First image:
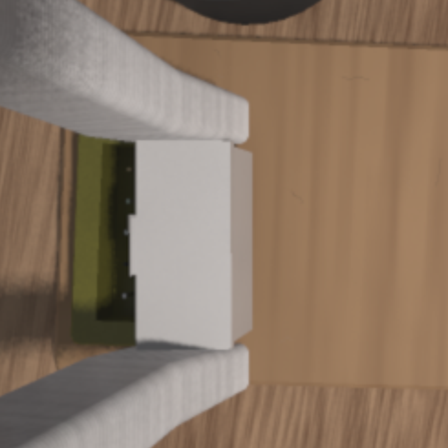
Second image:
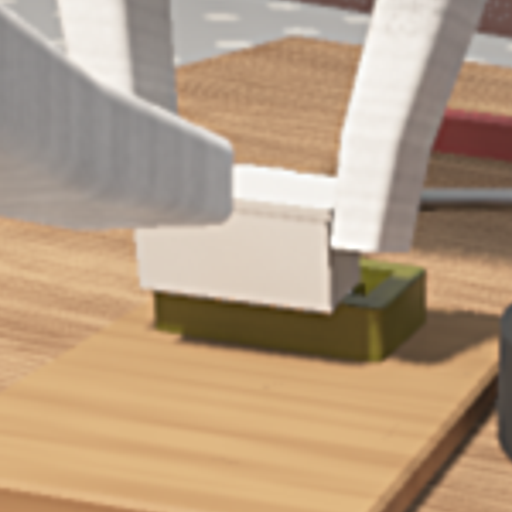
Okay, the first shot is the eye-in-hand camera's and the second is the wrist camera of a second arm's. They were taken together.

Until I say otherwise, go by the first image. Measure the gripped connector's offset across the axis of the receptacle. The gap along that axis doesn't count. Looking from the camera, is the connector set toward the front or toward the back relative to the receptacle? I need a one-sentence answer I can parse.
It is set toward the front.

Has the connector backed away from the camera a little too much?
No

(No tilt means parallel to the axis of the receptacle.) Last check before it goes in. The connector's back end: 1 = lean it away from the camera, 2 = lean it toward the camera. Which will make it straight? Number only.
1

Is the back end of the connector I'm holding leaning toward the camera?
Yes.

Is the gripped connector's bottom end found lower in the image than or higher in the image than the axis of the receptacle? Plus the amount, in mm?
lower, 2.6 mm

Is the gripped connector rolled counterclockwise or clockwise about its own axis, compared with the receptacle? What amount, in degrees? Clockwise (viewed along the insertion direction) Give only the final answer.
counterclockwise, 2°

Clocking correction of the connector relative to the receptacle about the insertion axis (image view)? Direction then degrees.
CW 2 deg

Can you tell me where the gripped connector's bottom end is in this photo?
(212, 241)

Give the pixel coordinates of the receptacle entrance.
(139, 233)

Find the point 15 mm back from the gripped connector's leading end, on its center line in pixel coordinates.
(189, 244)

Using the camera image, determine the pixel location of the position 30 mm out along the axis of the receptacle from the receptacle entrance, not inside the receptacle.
(59, 238)

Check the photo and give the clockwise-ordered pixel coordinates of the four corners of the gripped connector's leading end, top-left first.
(172, 152), (252, 153), (252, 328), (172, 329)

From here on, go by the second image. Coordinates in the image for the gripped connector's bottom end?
(252, 285)

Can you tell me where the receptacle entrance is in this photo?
(292, 271)

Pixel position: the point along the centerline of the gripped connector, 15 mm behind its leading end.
(247, 201)

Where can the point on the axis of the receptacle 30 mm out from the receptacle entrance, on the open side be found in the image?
(288, 105)

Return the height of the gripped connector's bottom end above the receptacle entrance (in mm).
1.8 mm

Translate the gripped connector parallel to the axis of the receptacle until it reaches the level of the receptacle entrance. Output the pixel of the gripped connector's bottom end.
(253, 295)

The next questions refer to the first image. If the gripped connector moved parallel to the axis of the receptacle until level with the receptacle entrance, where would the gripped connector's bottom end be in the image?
(215, 240)

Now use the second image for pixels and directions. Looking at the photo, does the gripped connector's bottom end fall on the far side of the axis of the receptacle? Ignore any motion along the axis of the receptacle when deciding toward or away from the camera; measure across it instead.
no

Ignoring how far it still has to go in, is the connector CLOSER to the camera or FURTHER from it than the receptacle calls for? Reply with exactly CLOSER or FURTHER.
CLOSER
